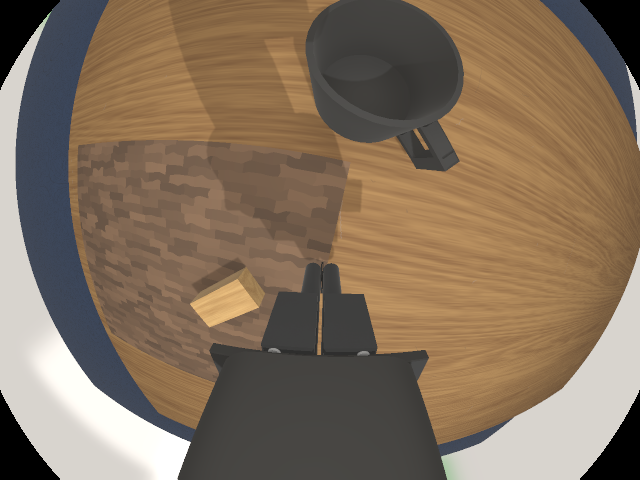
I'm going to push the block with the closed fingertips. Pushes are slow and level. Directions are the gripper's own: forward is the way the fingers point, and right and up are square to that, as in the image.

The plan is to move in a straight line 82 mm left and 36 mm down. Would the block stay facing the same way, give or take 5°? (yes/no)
yes

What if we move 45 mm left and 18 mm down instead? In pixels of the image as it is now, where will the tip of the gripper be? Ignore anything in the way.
(268, 287)

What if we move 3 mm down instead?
(322, 274)

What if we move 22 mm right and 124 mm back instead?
(376, 427)
